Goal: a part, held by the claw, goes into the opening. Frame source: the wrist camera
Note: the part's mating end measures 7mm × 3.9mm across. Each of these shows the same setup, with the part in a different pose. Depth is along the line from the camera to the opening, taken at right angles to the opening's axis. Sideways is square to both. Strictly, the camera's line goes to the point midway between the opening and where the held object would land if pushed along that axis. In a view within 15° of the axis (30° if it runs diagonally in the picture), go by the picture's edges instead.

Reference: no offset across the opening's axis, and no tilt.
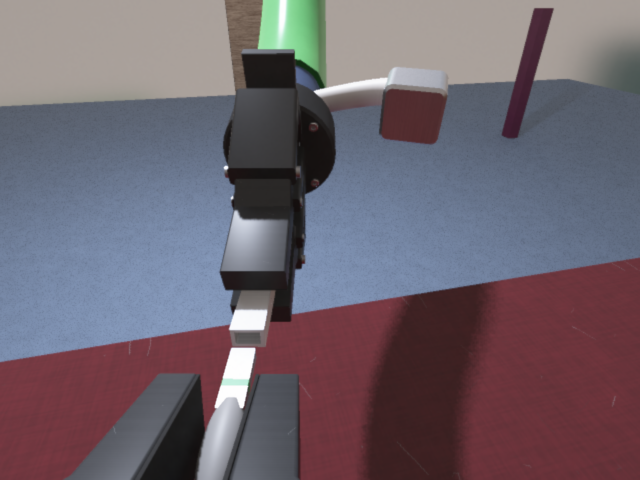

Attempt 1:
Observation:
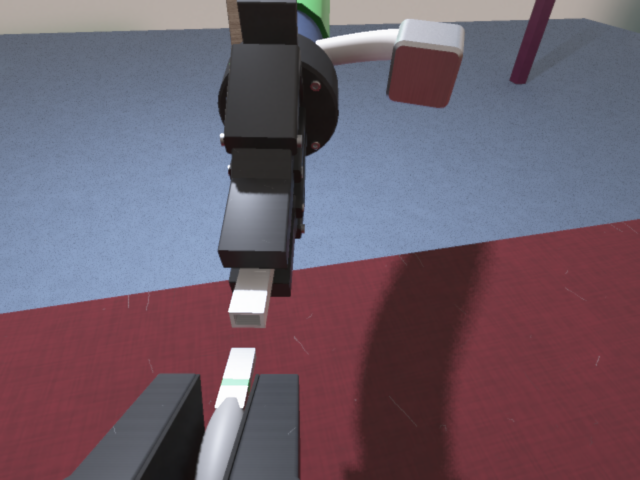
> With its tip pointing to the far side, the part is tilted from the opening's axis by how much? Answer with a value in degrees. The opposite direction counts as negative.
8
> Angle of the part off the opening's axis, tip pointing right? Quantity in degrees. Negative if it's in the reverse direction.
2
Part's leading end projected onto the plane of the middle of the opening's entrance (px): [248, 329]
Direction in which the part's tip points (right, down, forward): [0.01, -0.52, 0.86]

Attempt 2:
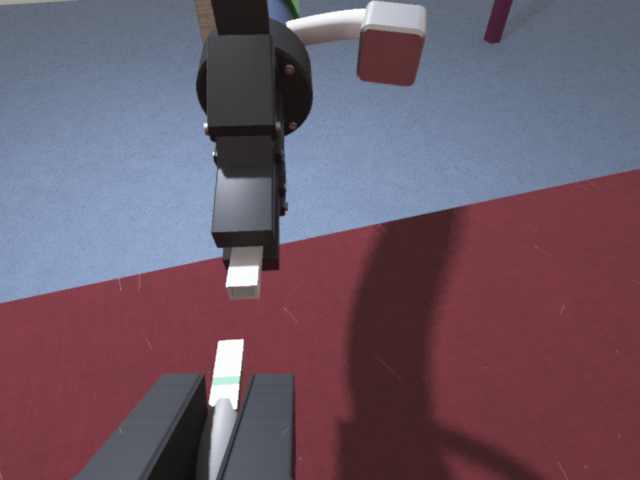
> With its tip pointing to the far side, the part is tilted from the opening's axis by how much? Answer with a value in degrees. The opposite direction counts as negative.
0
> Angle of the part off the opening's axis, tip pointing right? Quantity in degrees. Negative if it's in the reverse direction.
0
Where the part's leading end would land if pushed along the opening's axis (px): [240, 281]
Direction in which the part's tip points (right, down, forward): [-0.06, -0.69, 0.73]

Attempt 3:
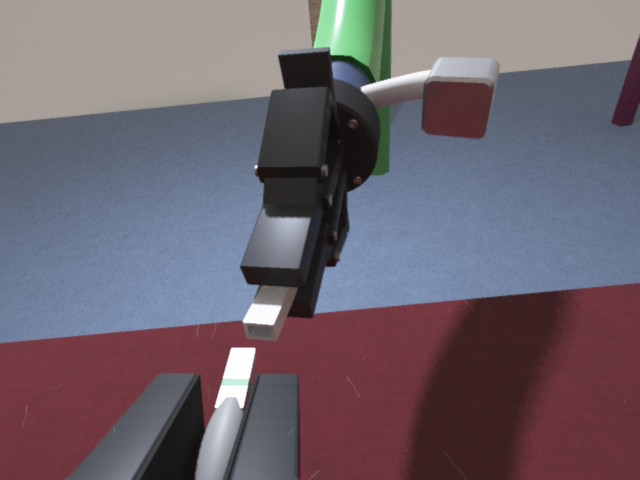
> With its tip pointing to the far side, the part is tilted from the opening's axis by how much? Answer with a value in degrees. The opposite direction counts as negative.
6
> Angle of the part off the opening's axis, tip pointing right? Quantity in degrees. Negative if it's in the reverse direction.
-10
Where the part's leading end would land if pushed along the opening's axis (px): [256, 326]
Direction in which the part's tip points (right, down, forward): [0.01, -0.52, 0.86]

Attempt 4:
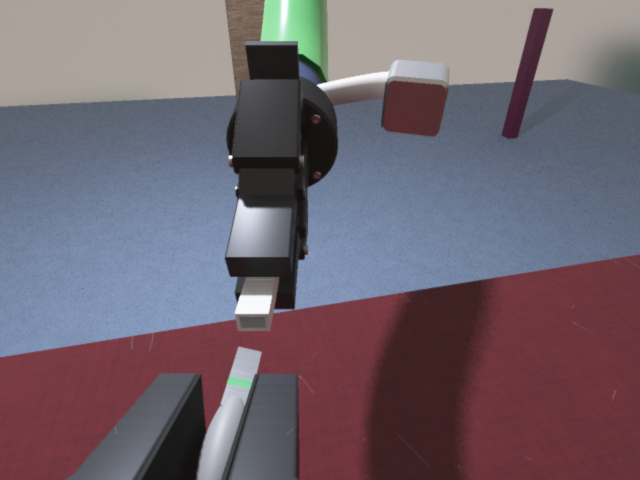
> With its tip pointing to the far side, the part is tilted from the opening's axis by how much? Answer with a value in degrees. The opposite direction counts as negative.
1
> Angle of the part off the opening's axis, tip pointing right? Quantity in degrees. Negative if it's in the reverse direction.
2
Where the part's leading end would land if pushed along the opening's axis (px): [254, 330]
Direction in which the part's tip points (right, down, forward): [0.04, -0.50, 0.87]

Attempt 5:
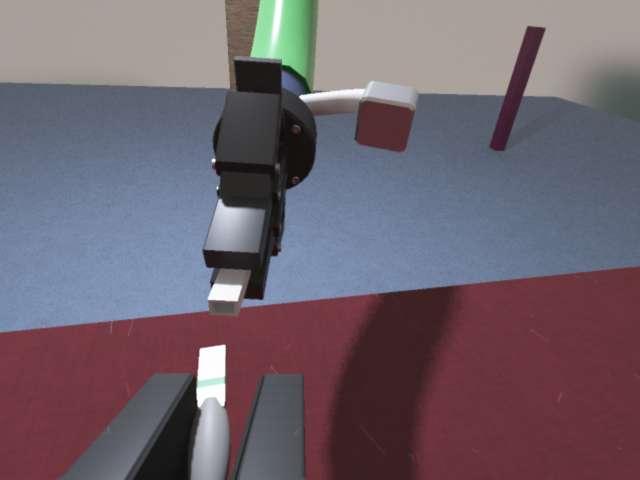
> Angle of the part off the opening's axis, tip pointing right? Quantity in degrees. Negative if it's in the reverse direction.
-12
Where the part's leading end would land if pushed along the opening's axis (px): [232, 295]
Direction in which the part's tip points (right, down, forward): [-0.20, -0.55, 0.81]

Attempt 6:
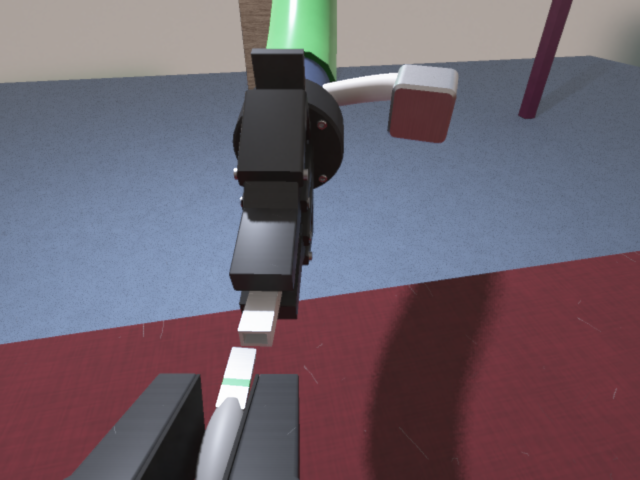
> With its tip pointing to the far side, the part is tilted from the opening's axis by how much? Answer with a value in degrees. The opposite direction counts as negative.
3
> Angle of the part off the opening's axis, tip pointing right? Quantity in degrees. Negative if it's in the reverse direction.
-1
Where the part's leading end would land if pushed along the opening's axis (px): [251, 326]
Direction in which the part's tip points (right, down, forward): [0.01, -0.52, 0.86]

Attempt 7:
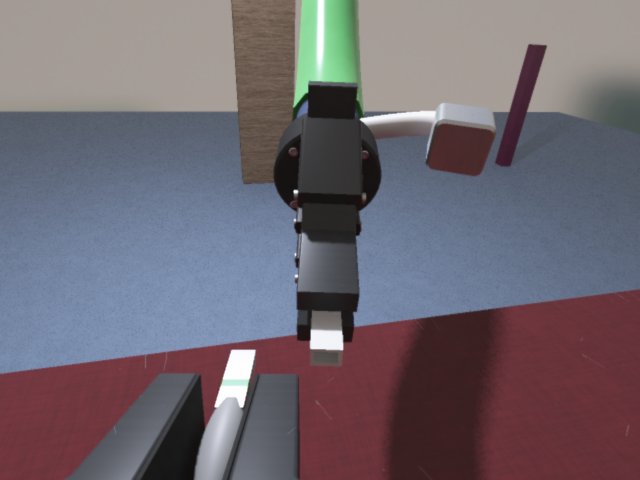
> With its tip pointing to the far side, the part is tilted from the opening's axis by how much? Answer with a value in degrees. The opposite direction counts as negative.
0
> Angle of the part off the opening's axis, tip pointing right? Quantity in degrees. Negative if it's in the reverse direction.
0
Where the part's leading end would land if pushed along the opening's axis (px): [248, 339]
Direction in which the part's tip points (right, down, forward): [0.01, -0.47, 0.88]
